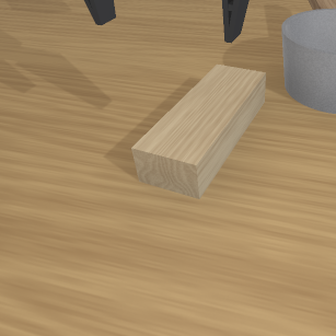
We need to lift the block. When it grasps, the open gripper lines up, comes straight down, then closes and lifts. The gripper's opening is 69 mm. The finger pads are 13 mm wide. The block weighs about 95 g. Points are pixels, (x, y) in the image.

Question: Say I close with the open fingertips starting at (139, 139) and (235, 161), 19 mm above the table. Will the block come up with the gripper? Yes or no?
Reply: Yes
